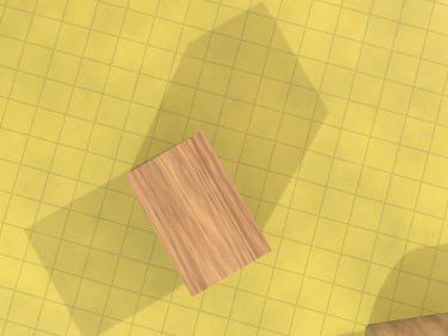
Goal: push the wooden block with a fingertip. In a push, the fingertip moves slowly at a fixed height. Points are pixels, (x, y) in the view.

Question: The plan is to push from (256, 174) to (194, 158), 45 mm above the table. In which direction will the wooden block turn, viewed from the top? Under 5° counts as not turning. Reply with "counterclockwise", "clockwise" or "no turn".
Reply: counterclockwise
